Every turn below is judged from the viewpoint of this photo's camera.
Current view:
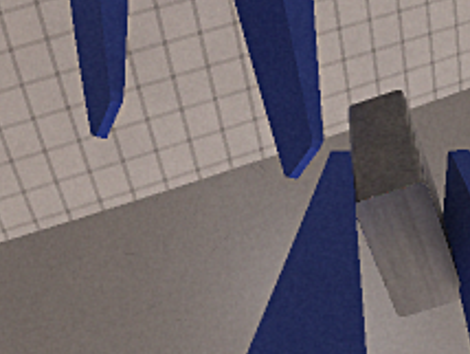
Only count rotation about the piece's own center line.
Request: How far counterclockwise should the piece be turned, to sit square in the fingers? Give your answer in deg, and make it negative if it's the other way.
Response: -19.9

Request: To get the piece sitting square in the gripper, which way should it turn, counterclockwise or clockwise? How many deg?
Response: clockwise, 19.9 degrees
